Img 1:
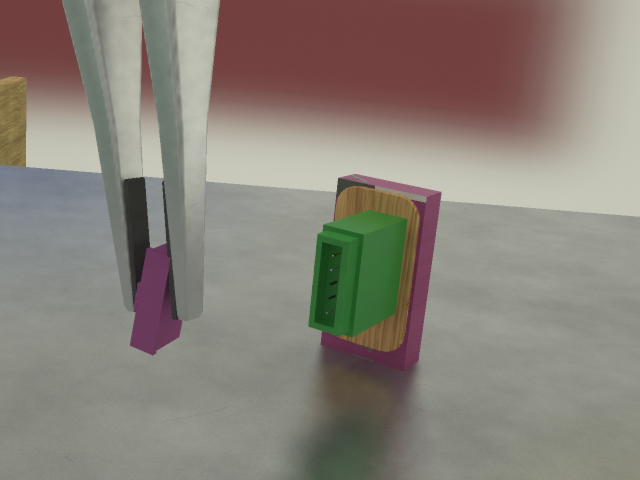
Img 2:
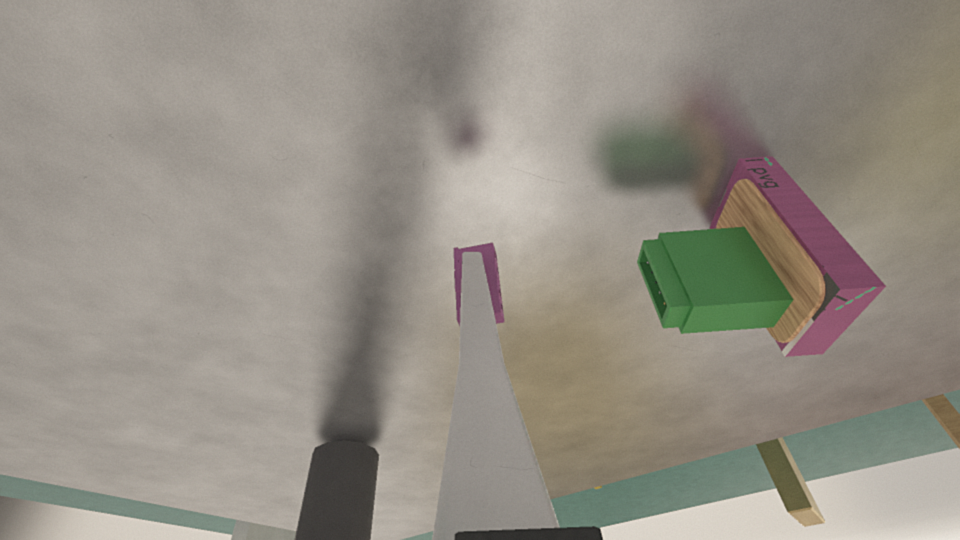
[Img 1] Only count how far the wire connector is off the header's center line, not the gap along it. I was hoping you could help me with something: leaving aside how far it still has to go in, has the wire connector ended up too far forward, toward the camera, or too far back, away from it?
back

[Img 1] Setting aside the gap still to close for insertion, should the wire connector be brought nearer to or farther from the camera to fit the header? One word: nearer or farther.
nearer

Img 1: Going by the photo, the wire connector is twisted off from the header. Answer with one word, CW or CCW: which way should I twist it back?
CCW

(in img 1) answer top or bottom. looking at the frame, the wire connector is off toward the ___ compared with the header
top

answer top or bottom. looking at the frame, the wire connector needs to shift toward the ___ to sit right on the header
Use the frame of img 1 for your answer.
bottom

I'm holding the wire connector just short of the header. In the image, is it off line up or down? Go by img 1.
up

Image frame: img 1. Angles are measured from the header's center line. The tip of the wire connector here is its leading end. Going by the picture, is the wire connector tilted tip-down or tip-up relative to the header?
tip-up

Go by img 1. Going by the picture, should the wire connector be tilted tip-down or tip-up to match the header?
tip-down

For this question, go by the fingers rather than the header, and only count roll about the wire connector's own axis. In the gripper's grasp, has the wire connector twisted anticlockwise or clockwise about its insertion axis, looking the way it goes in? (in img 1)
Clockwise

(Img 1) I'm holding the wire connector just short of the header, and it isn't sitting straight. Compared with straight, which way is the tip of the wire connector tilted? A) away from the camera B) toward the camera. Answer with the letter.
A

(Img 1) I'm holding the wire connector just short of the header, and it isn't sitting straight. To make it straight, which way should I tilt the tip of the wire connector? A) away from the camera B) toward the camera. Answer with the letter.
B
